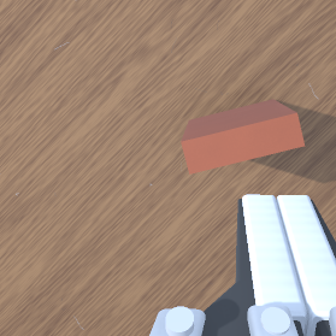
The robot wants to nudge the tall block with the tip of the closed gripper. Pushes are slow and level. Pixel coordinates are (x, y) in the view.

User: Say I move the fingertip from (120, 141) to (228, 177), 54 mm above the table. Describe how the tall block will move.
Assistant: It slides, and turns counterclockwise by about 45° (seen from above).
